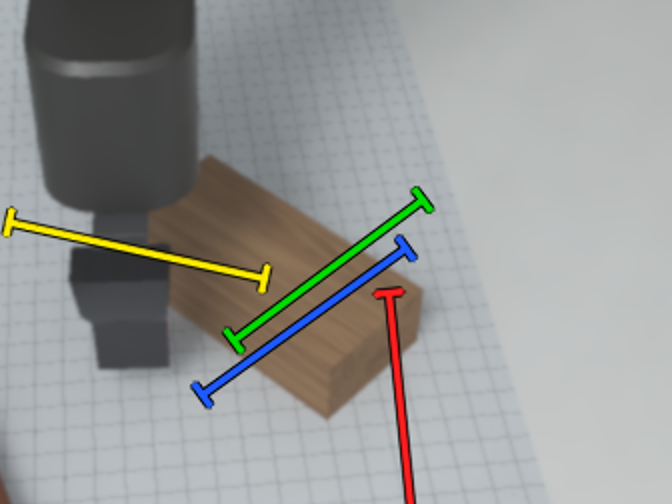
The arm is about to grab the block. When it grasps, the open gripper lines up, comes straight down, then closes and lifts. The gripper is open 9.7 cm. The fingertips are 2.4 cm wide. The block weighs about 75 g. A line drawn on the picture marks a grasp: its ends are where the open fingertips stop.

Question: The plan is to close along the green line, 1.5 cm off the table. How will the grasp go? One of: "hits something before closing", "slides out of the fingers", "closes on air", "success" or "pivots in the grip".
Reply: success
